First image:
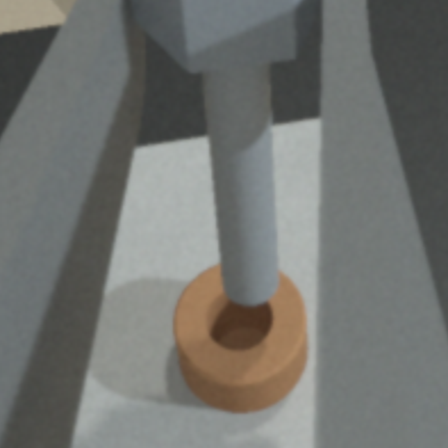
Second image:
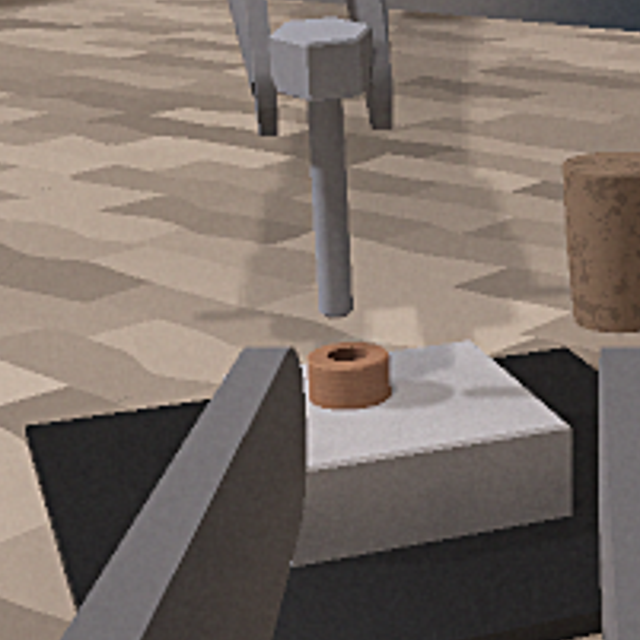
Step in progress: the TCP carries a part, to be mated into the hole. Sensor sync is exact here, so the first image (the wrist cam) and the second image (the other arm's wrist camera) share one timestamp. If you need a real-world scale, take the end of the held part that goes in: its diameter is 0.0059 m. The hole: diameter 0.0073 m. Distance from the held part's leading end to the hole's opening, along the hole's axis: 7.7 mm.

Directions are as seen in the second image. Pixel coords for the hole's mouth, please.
(348, 354)

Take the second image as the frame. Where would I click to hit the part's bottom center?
(336, 313)

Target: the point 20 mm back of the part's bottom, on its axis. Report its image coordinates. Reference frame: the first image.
(242, 161)

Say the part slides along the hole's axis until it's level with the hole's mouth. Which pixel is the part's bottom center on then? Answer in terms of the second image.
(338, 355)

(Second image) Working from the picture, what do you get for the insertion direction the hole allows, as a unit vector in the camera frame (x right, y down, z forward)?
[0.01, 0.95, 0.31]

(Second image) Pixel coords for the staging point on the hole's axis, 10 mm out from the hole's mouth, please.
(344, 299)

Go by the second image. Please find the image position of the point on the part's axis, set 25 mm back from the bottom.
(328, 177)

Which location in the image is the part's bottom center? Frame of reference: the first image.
(250, 284)

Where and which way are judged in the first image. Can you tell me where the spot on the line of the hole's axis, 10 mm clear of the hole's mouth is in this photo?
(233, 274)

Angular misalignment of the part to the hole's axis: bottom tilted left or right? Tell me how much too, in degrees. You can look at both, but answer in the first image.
1° left

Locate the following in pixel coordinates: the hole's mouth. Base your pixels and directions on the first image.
(239, 318)

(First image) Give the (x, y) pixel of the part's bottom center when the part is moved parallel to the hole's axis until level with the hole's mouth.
(254, 318)

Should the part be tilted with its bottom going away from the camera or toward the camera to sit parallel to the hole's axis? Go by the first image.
away

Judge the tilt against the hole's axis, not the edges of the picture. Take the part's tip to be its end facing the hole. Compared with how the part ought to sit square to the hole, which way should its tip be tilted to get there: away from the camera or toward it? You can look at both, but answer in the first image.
Away from the camera
